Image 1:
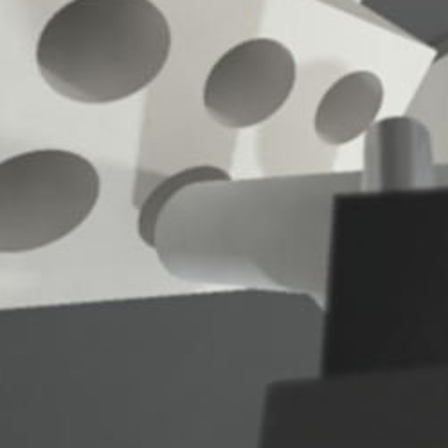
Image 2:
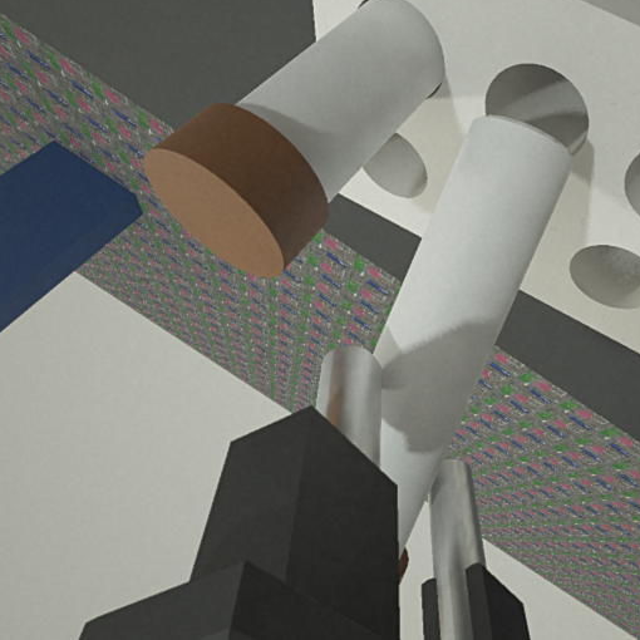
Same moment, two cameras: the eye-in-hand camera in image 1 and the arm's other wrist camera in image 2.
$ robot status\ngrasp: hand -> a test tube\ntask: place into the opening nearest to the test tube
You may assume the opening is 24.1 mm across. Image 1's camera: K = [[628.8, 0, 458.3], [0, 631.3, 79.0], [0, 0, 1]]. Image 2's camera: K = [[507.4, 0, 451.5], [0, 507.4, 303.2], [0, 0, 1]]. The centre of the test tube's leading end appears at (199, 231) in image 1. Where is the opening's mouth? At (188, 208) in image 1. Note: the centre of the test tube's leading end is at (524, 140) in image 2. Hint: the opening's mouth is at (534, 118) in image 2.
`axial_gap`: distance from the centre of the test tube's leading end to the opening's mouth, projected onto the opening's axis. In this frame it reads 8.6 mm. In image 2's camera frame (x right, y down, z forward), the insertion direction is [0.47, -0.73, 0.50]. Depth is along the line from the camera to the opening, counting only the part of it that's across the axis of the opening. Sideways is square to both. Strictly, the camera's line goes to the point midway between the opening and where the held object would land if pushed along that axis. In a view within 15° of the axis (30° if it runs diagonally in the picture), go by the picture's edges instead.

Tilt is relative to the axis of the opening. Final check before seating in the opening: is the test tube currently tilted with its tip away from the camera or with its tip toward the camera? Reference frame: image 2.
It is tilted with its tip 33° toward the camera.
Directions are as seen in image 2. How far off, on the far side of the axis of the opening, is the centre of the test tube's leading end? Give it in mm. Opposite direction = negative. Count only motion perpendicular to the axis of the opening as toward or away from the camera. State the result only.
-1.0
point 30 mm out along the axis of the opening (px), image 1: (251, 286)
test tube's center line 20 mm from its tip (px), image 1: (251, 231)
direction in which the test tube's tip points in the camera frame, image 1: [-0.80, 0.14, 0.59]
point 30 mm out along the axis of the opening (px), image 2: (472, 205)
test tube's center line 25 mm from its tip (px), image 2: (475, 251)
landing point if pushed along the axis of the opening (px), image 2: (540, 117)
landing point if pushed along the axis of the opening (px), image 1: (183, 210)
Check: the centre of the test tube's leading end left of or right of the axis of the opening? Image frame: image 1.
left
